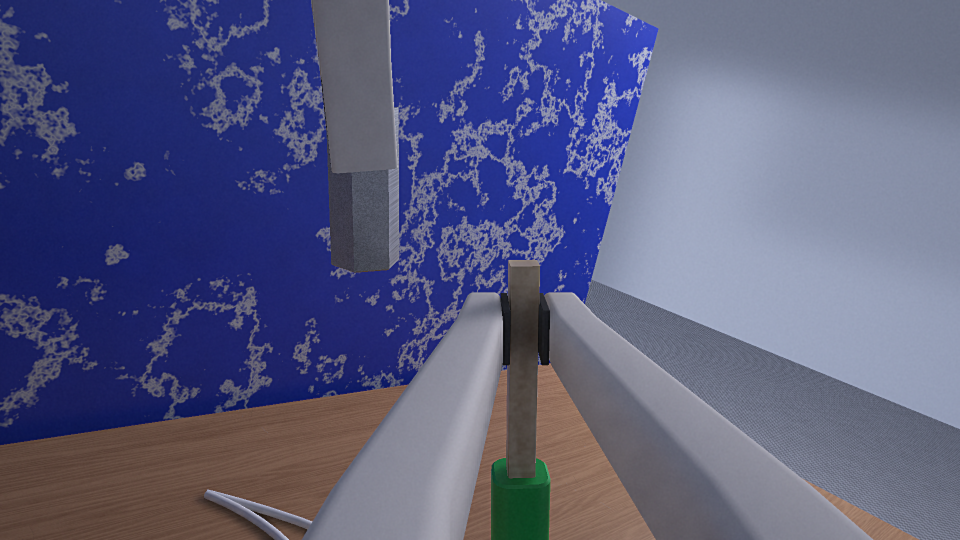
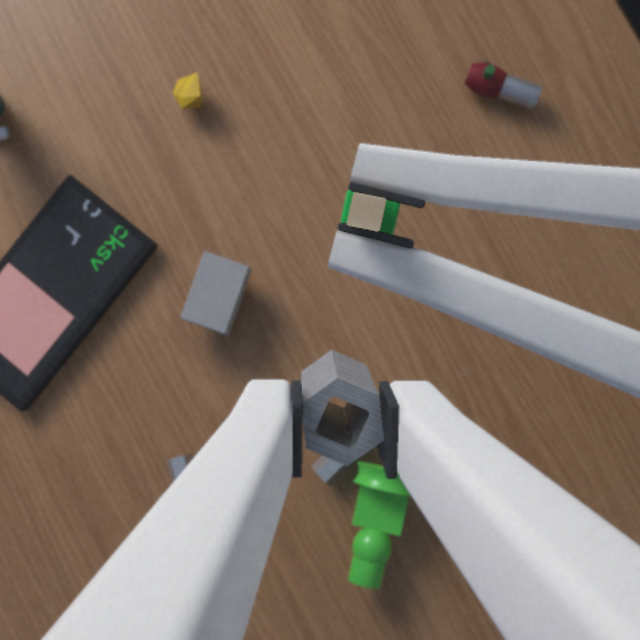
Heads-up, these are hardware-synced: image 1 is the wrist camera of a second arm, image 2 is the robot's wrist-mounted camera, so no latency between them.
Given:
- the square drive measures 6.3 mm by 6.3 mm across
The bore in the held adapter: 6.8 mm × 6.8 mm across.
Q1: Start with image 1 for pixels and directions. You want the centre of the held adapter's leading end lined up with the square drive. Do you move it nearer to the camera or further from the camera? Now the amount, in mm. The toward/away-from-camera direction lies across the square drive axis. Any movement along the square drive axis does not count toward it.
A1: further, 1.1 mm
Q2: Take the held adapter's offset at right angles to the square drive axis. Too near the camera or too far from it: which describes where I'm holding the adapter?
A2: Too near the camera.
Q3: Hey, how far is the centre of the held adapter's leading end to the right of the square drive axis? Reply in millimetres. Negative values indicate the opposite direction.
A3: -33.9
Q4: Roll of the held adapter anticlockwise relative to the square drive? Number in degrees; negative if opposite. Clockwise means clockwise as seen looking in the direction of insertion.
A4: -12
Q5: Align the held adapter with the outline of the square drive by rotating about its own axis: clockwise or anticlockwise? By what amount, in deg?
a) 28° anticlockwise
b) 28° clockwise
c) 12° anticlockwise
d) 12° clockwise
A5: c
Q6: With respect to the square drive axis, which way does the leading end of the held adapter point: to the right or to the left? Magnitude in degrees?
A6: left, 2°
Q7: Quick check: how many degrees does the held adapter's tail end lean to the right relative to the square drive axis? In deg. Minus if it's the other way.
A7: 2
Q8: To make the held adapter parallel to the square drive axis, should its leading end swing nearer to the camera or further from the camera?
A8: nearer
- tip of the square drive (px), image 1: (523, 263)
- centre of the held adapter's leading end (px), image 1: (365, 262)
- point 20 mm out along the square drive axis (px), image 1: (525, 170)
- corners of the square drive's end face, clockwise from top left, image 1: (508, 259), (536, 259), (540, 266), (510, 266)
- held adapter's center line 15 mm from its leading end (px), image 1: (364, 193)
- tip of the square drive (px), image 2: (366, 211)
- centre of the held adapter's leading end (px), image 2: (335, 386)
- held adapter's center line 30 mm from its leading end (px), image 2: (341, 419)
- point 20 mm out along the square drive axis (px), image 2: (364, 211)
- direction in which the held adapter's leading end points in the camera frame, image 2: [0.05, -0.15, 0.99]
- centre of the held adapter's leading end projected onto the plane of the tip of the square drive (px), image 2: (335, 385)
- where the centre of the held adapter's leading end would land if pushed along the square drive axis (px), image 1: (365, 265)
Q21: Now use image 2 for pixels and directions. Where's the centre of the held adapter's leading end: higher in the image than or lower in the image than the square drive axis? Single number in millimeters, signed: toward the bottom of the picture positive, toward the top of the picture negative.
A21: 33.5
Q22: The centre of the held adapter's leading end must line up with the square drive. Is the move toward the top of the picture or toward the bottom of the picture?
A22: up
